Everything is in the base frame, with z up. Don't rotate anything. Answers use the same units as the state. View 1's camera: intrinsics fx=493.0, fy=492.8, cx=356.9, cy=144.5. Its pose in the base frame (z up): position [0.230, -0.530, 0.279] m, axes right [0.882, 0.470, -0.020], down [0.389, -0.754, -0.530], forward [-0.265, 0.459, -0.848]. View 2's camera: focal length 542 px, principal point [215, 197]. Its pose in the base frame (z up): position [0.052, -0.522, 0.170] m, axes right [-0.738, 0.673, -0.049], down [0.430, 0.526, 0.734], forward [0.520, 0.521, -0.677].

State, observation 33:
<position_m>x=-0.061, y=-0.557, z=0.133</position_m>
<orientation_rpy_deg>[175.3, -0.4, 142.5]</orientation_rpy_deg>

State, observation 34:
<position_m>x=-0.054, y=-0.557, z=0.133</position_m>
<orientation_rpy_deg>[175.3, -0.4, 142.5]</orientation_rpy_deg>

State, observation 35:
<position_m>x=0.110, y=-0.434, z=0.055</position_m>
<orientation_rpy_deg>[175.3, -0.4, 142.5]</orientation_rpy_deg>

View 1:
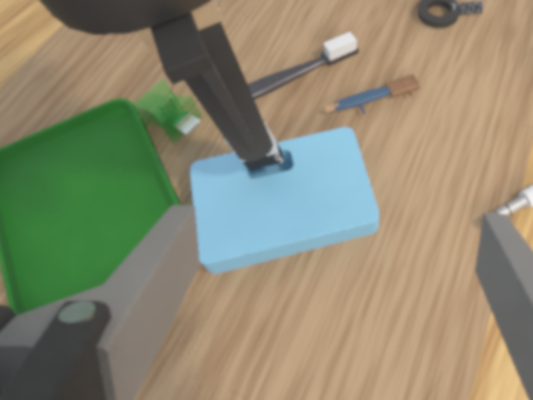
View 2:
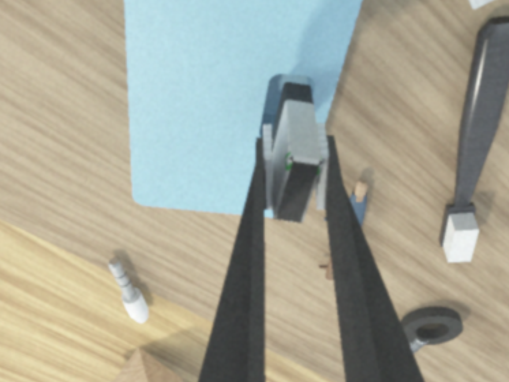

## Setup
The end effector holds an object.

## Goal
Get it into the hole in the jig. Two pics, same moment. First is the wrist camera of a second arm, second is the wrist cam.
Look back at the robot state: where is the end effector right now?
x=0.110, y=-0.434, z=0.055

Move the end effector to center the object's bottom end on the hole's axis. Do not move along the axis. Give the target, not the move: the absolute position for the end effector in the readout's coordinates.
x=0.112, y=-0.434, z=0.055

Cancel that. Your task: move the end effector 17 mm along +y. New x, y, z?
x=0.110, y=-0.417, z=0.055
